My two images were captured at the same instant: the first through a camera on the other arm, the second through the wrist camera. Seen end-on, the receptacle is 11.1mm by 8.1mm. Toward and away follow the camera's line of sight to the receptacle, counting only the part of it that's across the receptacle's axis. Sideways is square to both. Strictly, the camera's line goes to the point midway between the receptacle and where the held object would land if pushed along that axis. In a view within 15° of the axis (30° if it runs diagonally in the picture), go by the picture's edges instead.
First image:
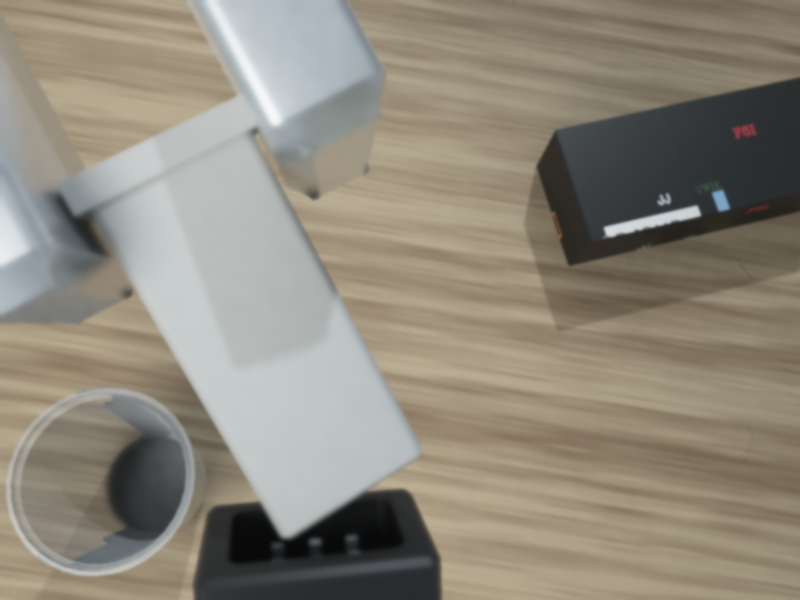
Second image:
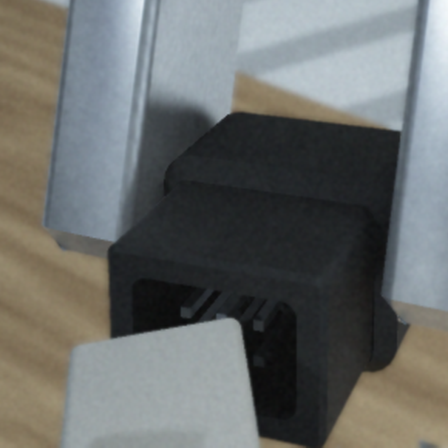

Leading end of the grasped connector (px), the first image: [345, 482]
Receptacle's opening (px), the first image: [314, 528]
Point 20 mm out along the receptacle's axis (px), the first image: [299, 225]
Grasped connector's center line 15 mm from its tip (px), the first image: [236, 288]
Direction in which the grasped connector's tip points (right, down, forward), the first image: [0.46, 0.87, 0.18]
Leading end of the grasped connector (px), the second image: [163, 382]
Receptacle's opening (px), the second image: [212, 348]
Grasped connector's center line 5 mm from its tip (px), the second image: [165, 431]
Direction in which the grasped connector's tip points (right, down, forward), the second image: [-0.11, -0.25, 0.96]
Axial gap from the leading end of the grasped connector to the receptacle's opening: 2 mm
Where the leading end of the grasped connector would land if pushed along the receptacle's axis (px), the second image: [179, 362]
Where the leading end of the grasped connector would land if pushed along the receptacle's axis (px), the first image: [347, 516]

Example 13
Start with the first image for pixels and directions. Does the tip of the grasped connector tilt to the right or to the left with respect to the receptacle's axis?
Right

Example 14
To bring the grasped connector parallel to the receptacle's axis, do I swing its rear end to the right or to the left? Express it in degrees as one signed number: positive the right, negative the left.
25

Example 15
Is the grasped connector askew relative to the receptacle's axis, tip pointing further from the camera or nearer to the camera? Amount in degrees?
0°

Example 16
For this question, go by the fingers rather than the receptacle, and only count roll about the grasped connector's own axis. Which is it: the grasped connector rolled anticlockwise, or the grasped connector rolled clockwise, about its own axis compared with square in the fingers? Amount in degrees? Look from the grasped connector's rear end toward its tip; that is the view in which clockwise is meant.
Anticlockwise, 8°

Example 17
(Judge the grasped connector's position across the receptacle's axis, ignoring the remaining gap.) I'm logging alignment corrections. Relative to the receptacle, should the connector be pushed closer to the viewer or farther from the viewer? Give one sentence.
It should be pushed closer to the viewer.

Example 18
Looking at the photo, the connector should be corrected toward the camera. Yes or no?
Yes

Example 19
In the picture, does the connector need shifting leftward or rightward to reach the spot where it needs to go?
It needs shifting leftward.

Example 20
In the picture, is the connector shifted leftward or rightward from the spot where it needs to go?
It's shifted rightward.

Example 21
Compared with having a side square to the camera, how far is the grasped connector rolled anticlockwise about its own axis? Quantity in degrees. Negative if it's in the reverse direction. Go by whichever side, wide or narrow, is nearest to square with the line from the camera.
2

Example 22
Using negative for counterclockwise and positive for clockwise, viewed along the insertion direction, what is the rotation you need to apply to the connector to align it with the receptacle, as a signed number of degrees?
+8°
